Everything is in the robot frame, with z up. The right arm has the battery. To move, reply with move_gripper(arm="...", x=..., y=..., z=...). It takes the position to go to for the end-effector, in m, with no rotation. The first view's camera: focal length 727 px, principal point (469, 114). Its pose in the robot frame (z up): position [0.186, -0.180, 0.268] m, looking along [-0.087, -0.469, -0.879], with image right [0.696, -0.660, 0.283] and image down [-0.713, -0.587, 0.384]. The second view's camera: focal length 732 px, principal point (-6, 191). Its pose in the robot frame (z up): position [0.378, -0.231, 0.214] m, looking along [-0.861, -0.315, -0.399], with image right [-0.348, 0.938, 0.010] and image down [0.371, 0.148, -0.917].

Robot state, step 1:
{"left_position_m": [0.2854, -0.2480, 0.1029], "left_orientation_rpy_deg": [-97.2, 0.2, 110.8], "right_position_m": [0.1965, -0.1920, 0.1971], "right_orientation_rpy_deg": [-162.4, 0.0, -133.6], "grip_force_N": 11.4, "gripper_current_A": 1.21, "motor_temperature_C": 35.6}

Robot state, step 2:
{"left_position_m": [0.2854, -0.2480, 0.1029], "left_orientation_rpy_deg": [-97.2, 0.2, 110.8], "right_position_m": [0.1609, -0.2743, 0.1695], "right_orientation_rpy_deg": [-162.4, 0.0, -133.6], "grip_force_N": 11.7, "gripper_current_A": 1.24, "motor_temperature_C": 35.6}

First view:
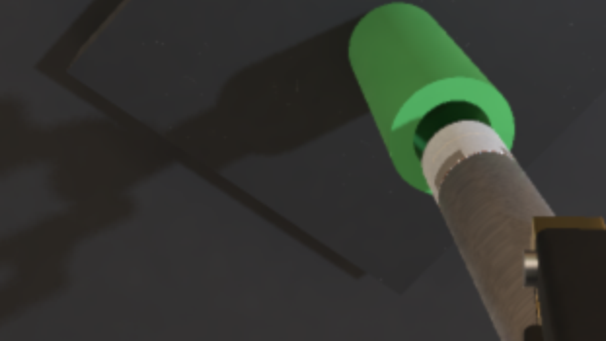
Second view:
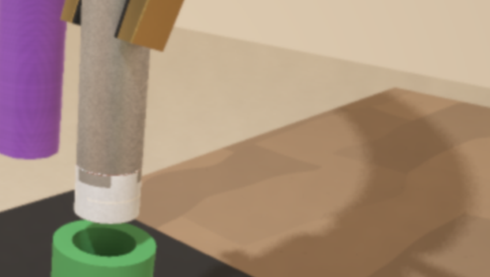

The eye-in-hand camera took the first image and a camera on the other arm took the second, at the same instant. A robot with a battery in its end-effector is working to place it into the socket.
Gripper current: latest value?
1.24 A

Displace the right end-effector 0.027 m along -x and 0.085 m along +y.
move_gripper(arm="right", x=0.1339, y=-0.1893, z=0.1695)
